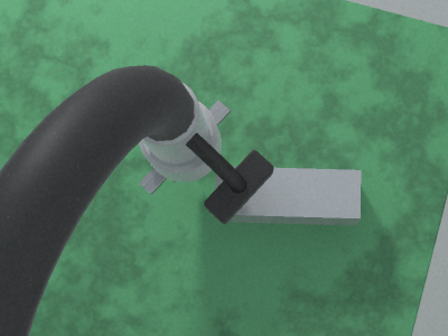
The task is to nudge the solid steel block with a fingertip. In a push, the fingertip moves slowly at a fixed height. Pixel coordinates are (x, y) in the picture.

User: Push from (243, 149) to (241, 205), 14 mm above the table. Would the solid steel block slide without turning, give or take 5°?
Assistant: No

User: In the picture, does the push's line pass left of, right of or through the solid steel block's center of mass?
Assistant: Left of it

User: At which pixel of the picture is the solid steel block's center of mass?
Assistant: (288, 196)

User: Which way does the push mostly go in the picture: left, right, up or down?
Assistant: down
